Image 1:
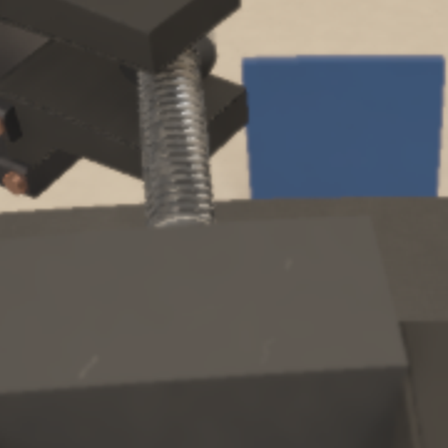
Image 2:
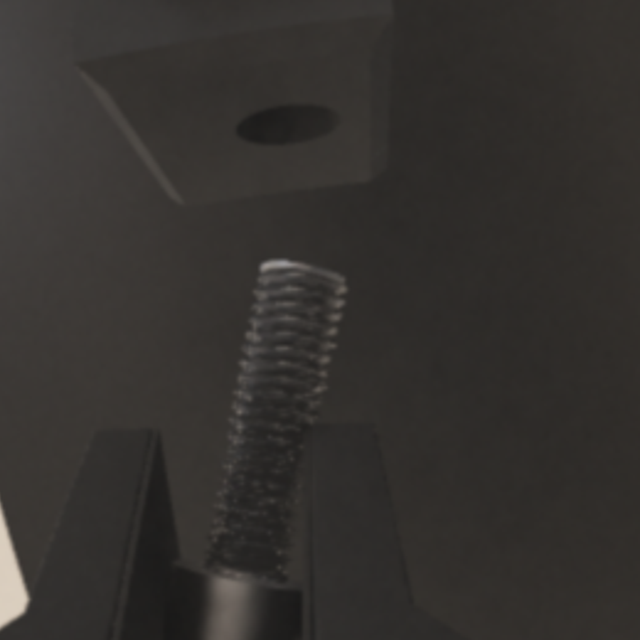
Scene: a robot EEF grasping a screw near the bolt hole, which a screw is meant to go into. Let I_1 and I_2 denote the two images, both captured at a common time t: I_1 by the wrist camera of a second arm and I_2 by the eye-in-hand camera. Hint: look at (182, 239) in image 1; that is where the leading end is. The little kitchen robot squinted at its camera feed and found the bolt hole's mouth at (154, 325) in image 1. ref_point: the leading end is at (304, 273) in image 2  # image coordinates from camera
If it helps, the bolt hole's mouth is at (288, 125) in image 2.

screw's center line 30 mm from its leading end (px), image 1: (169, 76)
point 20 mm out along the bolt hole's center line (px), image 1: (152, 224)
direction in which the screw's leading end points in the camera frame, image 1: [0.12, 0.94, -0.31]
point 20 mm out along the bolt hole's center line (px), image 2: (308, 300)
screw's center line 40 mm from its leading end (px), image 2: (233, 631)
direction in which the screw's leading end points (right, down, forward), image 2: [0.19, -0.98, -0.04]
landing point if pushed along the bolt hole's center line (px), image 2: (289, 139)
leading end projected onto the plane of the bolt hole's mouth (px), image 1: (186, 322)
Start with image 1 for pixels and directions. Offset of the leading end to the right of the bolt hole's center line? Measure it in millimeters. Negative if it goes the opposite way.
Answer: 4.1
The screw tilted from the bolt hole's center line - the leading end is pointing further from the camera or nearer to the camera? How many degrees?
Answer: further, 18°
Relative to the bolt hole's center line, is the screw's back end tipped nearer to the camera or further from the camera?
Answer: nearer
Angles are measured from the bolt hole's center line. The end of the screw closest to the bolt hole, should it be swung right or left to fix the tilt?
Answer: It should be swung left.
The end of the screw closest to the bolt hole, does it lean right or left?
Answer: It leans right.
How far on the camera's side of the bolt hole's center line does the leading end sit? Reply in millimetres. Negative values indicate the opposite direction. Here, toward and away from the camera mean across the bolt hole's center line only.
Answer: 0.4
